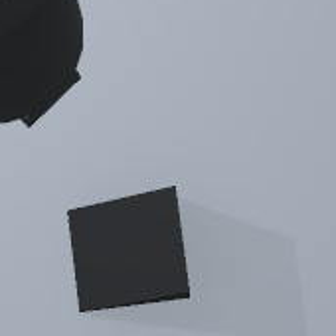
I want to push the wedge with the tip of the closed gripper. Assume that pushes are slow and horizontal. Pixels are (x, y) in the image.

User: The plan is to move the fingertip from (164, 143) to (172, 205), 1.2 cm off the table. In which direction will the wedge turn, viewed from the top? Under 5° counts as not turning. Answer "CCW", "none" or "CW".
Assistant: CW
